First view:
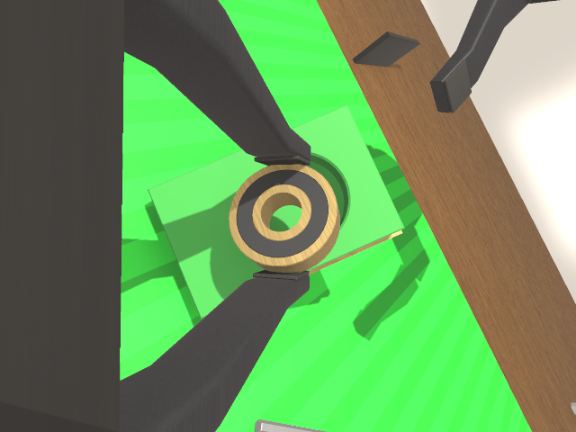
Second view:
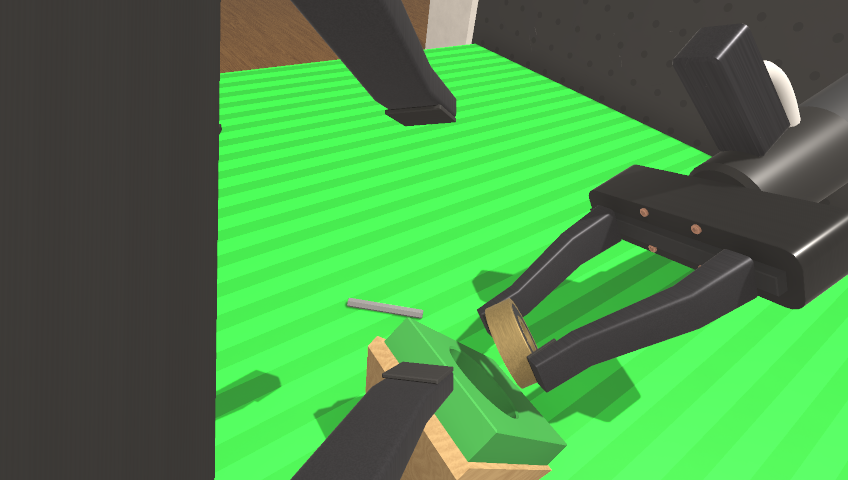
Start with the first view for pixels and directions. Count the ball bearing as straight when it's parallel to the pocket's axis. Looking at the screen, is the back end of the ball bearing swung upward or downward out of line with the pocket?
upward
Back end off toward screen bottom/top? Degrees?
Toward screen top, 15.9°
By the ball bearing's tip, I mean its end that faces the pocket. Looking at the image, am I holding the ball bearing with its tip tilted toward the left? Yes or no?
No
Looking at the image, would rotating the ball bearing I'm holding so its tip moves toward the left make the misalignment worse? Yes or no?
No
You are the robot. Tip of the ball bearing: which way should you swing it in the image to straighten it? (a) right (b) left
b
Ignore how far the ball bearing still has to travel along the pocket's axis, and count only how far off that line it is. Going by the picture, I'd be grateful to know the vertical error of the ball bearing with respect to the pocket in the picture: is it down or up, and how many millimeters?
Down, 12 mm
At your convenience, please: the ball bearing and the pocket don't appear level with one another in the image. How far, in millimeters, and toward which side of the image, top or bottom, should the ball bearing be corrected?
Toward the top, 12 mm
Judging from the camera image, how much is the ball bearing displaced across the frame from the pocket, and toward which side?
6 mm toward the left
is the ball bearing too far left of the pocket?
yes
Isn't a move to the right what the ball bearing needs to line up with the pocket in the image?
Yes
